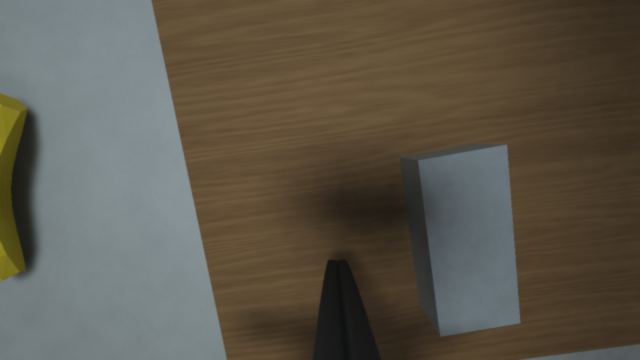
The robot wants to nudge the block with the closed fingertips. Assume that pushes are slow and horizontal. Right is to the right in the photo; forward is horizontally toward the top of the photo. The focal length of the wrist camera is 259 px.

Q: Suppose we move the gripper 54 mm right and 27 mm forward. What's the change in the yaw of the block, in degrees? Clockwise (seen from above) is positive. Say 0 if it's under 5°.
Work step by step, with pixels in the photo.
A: The push goes from (336, 264) to (459, 205).
In the photo, it goes mostly right.
The center of mass is at (456, 235). Projected to the push's height, it's at (464, 240).
The push's line passes above the center of mass.
Pushing right, above the center of mass, turns it clockwise.
Answer: 28
